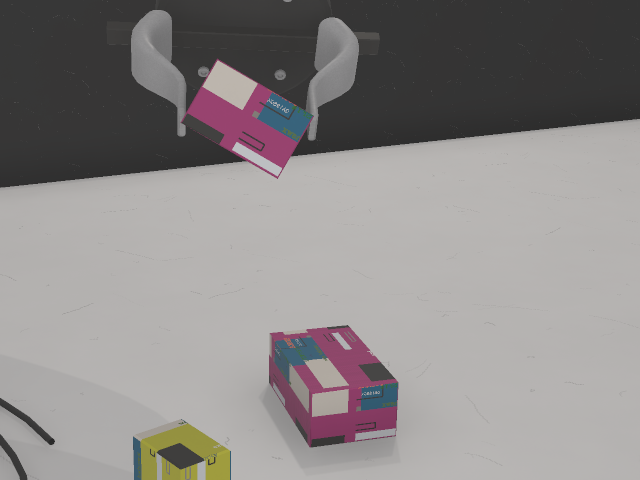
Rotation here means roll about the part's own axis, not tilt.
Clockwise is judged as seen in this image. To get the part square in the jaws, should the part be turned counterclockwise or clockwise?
counterclockwise
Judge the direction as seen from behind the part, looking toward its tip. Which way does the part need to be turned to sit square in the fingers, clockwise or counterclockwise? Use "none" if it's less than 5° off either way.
clockwise
